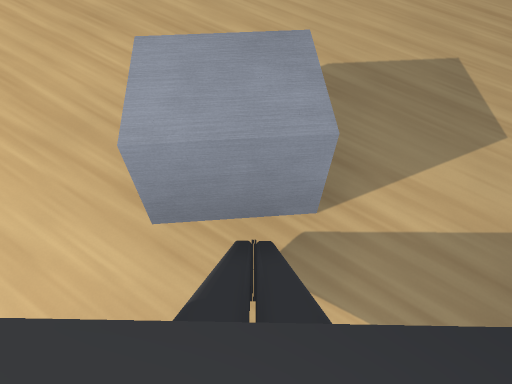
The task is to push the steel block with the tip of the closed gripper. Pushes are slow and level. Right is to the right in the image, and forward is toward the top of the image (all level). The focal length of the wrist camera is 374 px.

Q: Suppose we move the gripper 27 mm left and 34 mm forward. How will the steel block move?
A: It slides, and turns clockwise by about 20° (seen from above).
